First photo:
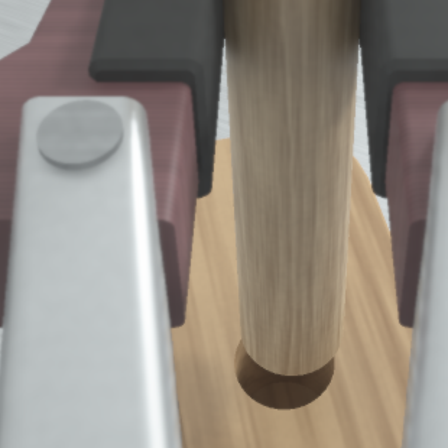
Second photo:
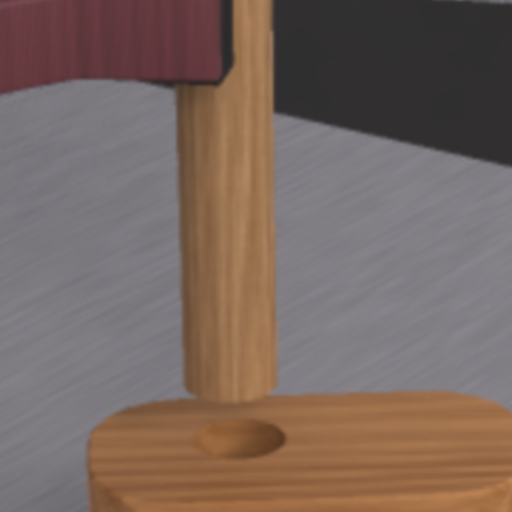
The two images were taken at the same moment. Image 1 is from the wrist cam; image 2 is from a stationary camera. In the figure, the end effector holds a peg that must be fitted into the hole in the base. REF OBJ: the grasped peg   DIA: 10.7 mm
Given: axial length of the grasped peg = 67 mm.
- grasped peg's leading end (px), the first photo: (291, 327)
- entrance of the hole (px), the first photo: (284, 360)
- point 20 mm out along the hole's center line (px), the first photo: (283, 246)
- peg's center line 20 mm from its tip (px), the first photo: (292, 202)
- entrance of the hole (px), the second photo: (238, 438)
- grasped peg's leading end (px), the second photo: (230, 383)
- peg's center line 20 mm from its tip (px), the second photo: (227, 219)
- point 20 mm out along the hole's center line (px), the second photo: (235, 278)
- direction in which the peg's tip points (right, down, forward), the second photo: [-0.01, 0.91, 0.42]
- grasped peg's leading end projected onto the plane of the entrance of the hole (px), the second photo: (231, 441)
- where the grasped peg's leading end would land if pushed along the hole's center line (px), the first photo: (291, 366)
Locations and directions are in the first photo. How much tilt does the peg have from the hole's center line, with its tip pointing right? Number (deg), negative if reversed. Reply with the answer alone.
0.0
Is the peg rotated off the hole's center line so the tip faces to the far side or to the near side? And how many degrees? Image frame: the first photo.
0.0°
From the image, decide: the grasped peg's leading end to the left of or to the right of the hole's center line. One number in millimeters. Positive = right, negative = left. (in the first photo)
0.8
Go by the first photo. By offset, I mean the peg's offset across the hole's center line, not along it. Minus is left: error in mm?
0.8 mm
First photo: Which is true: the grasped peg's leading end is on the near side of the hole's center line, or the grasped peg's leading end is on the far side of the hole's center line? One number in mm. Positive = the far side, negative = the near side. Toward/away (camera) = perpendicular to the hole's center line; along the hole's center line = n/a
-0.6
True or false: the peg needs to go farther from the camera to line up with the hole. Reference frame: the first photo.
True
